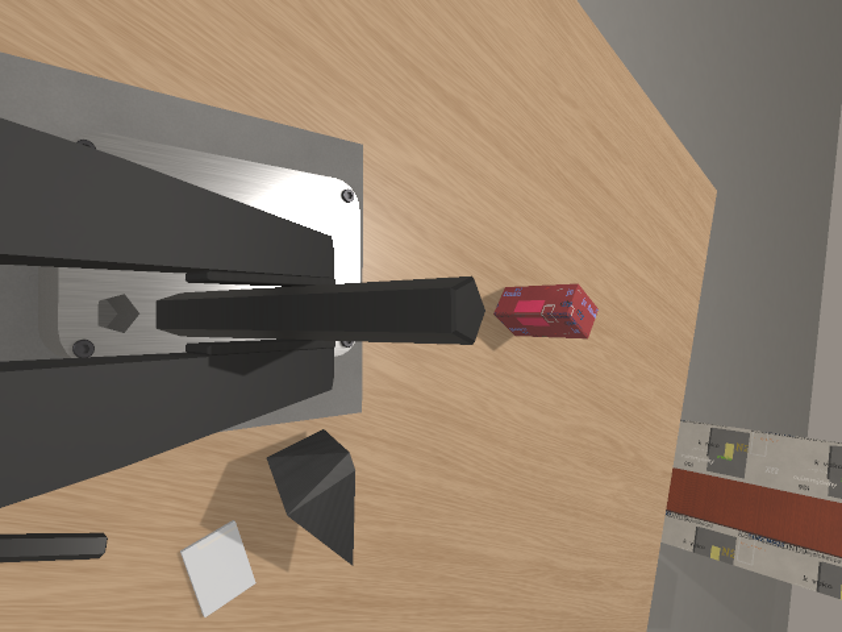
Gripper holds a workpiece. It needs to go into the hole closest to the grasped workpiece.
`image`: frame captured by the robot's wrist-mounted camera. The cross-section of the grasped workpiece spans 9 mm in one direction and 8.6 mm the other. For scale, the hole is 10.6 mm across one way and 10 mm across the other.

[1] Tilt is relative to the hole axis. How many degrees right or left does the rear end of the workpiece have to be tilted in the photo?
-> 13° left.
